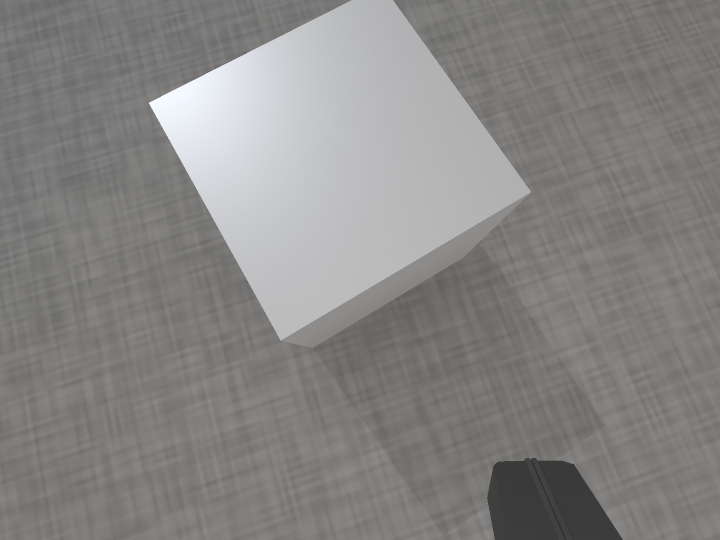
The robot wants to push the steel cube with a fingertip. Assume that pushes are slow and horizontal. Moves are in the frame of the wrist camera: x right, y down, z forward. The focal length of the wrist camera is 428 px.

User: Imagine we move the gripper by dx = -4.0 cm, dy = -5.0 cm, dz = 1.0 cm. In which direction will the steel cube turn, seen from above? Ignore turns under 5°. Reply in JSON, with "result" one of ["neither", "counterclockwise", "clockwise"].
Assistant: {"result": "clockwise"}

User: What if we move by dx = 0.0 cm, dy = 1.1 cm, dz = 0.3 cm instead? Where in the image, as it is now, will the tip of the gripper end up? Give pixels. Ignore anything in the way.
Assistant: [521, 517]

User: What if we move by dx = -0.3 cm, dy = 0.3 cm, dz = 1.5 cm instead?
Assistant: [492, 456]
